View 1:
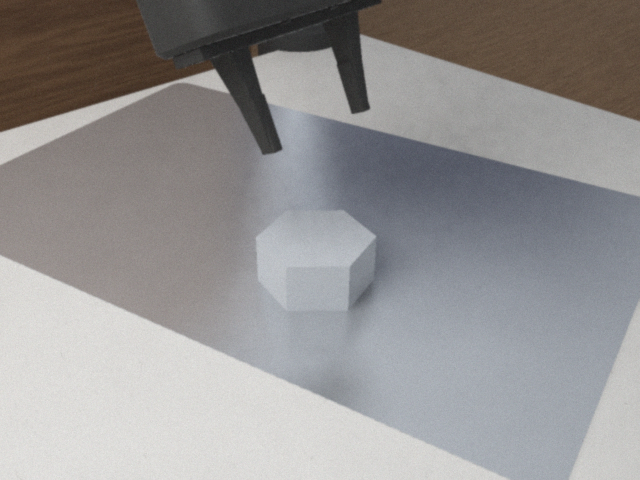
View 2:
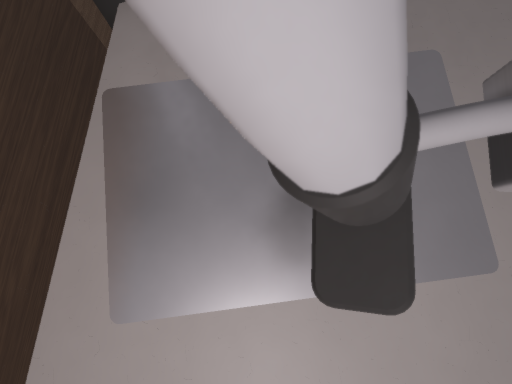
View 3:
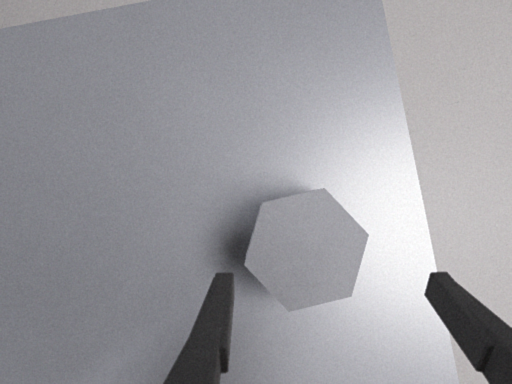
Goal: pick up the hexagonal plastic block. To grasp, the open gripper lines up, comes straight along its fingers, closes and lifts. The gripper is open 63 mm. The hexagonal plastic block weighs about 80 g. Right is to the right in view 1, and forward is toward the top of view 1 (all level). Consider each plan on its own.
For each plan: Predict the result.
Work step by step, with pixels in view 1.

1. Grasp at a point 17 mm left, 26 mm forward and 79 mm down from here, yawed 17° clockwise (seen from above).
Open fingertips: (243, 246) and (334, 218)
Their height above the table: 15 mm
Way in: clear.
The fingers overlap it by 10 mm from their tips.
They meet a corner or a slope.
That's too steep for friction to hold.
Answer: It slips out as the fingers close.

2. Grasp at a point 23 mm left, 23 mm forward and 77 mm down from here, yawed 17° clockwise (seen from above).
Open fingertips: (233, 245) and (325, 217)
Their height above the table: 17 mm
Way in: clear.
The fingers overlap it by 8 mm from their tips.
They only catch its edge, so the first finger pushes it aside.
Answer: A finger catches its edge, and pushes it aside.
